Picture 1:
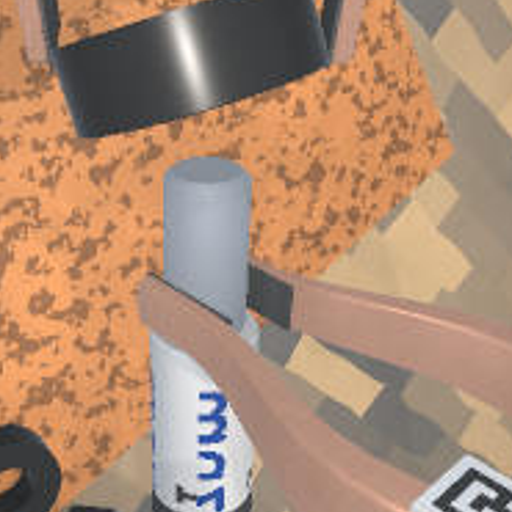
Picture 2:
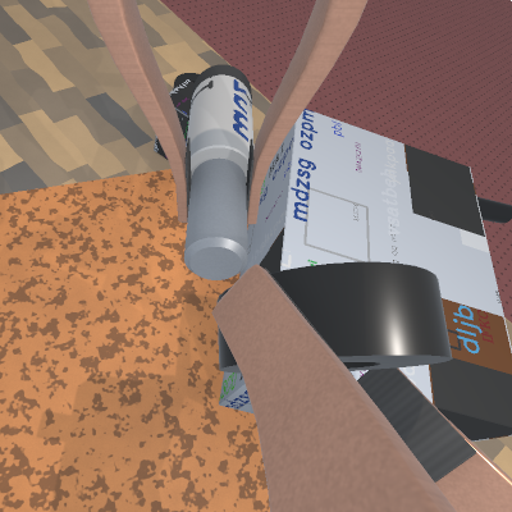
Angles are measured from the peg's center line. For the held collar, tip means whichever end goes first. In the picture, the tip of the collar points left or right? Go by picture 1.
right
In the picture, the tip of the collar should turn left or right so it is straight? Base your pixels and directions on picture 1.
left
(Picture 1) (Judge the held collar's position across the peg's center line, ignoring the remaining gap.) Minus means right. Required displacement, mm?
-1 mm
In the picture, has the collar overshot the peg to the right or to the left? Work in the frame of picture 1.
It has overshot to the left.
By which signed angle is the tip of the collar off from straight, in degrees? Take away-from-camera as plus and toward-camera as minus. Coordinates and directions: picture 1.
-12°
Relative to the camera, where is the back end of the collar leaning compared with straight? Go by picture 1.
Away from the camera
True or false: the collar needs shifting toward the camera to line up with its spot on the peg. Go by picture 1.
False
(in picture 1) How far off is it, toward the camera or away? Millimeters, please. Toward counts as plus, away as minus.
+32 mm
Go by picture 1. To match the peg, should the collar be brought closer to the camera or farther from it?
Farther
